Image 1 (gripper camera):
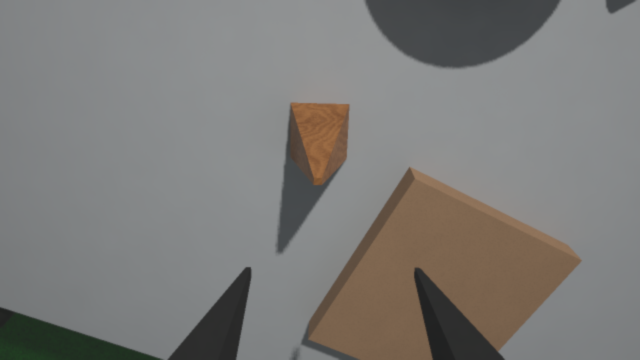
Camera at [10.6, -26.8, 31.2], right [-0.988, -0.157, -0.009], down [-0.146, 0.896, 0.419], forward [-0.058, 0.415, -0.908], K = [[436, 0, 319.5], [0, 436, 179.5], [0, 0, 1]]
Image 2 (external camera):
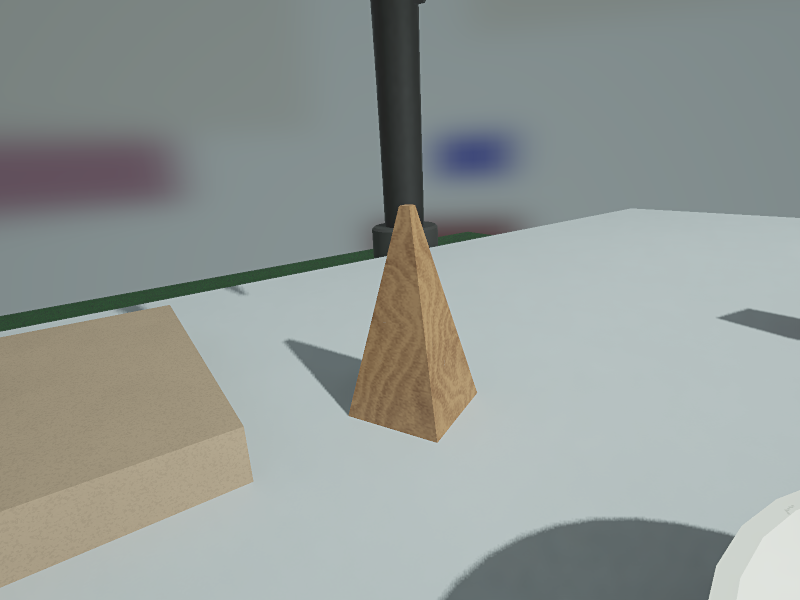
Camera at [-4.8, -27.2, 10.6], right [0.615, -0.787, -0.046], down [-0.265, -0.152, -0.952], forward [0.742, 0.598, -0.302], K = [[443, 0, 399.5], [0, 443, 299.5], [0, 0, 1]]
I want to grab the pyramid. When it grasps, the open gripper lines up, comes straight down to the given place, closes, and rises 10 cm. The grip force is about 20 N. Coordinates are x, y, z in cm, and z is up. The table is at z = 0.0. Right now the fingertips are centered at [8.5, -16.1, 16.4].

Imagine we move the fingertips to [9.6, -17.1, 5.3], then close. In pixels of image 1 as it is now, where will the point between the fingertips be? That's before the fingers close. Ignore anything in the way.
[313, 147]

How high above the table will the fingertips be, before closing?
5.3 cm

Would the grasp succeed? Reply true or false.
true

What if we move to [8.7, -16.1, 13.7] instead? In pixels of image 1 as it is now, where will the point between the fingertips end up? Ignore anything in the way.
[326, 234]

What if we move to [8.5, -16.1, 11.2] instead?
[330, 210]
